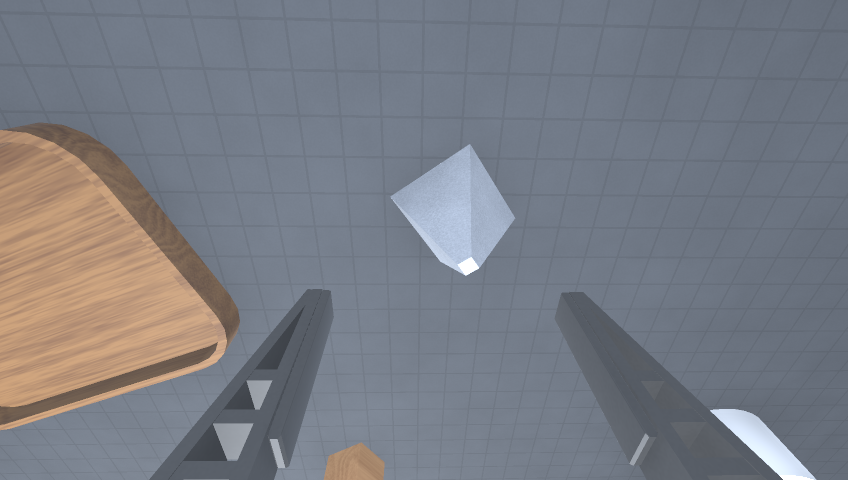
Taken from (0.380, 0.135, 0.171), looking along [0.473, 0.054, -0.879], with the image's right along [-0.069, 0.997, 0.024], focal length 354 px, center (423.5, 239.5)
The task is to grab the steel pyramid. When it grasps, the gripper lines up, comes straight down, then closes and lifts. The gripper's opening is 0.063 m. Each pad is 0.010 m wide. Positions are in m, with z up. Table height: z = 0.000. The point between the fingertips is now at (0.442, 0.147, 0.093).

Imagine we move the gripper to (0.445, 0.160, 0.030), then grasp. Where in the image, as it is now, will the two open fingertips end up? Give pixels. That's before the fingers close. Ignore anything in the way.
(391, 220) and (533, 222)

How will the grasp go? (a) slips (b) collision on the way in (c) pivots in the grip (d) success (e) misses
a

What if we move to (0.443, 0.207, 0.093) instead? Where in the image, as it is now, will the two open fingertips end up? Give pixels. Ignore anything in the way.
(544, 314) and (755, 316)

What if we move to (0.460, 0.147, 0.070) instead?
(348, 304) and (522, 305)
